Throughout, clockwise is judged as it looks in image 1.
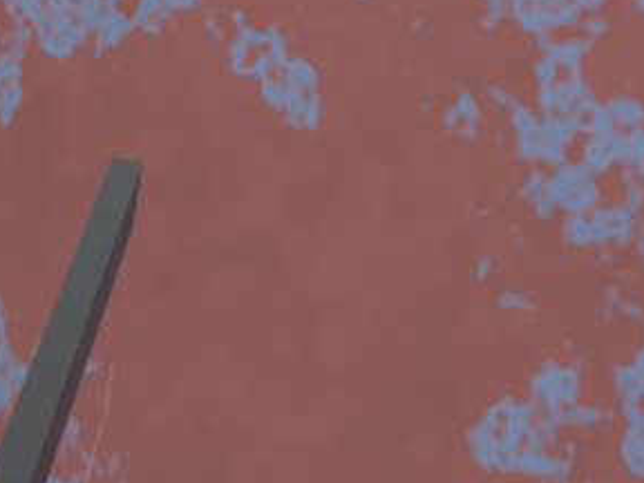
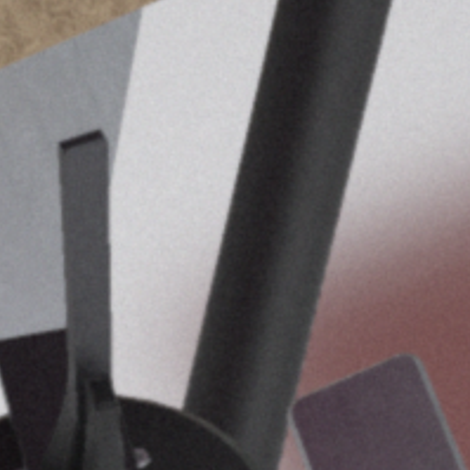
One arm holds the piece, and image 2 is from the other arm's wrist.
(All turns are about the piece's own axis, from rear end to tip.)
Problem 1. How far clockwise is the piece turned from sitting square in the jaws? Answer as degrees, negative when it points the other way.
11

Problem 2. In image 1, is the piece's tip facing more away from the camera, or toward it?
away
